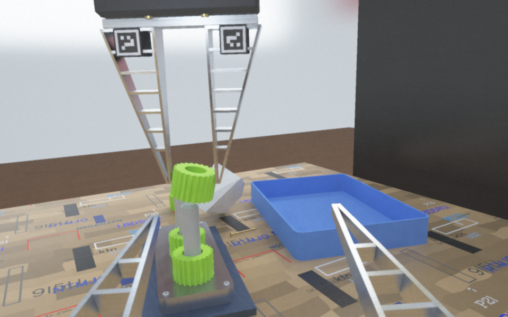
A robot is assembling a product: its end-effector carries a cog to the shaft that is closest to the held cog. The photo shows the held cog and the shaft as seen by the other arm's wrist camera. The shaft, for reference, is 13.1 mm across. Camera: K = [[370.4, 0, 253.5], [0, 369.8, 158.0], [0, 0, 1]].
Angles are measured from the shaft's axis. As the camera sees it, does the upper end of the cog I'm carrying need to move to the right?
No

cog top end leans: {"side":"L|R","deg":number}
{"side":"R","deg":12}

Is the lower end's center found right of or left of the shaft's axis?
right

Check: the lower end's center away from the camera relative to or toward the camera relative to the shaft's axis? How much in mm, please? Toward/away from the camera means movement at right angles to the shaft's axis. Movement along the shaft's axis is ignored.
Hard to tell from this view: somewhere between 9.0 mm toward and 2.0 mm away. A closer look or another angle would help.

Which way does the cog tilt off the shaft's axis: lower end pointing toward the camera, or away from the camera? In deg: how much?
away, 4°

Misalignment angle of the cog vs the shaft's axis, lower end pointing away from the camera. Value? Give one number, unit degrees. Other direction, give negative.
4

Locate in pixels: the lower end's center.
(191,195)

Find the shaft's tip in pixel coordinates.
(189,203)

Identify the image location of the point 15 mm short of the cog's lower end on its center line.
(194,175)

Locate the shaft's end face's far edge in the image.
(189,201)

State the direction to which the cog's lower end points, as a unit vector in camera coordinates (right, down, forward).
[-0.19, 0.95, 0.24]

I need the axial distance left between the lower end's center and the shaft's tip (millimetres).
8.1 mm

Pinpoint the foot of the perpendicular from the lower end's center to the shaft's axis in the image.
(188,193)

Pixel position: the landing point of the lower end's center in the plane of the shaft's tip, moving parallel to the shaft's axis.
(192,206)

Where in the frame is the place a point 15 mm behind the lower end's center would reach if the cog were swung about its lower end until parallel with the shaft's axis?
(190,175)

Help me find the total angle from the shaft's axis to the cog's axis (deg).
12°
